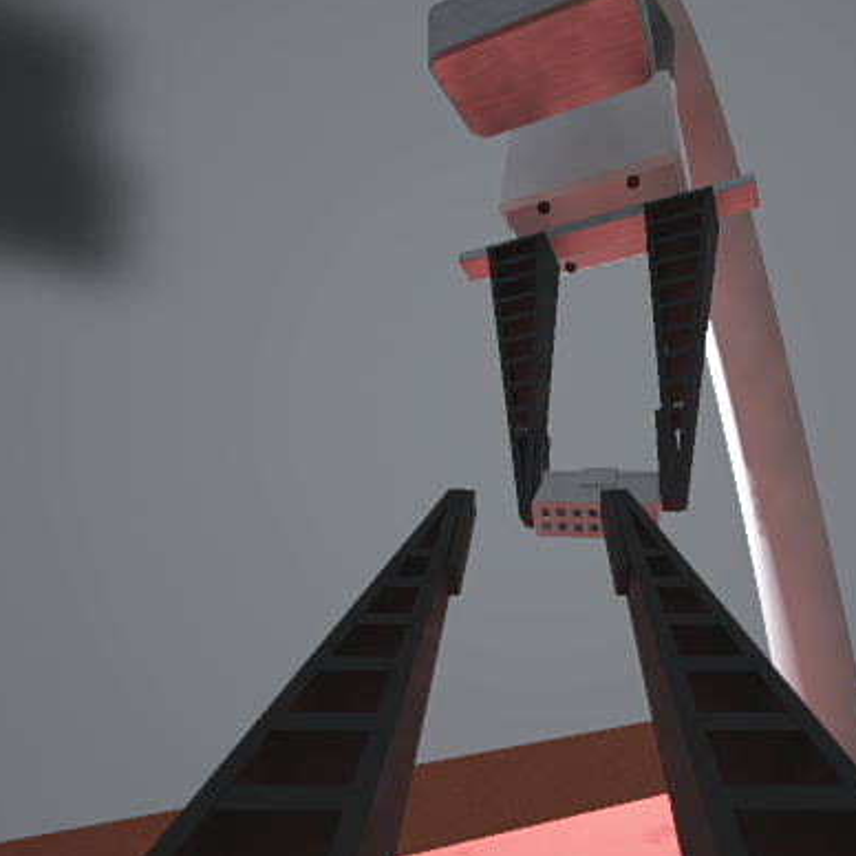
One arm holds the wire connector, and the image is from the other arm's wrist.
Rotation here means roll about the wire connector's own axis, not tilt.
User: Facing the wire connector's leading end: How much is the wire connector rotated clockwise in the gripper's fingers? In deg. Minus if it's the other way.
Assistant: +9
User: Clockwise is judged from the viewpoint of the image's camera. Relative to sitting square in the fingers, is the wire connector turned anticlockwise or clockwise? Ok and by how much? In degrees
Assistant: 9° clockwise
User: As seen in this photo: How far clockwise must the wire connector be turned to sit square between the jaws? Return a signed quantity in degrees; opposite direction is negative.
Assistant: -9
